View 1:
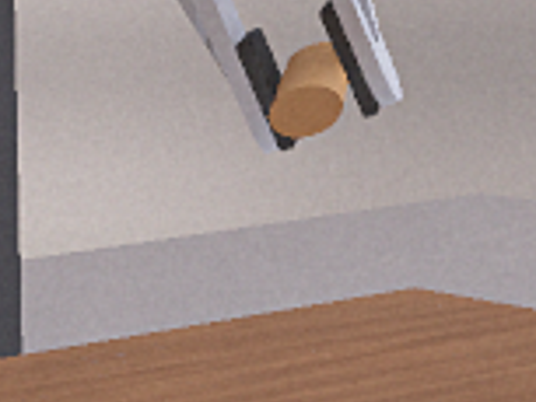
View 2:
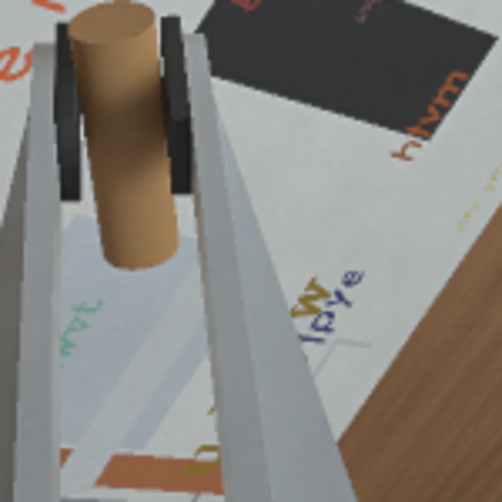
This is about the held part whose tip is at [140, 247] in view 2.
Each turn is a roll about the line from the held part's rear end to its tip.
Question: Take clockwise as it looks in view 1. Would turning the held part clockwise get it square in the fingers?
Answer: No

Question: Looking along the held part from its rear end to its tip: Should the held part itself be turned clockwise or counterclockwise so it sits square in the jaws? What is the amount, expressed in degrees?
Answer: 6° clockwise
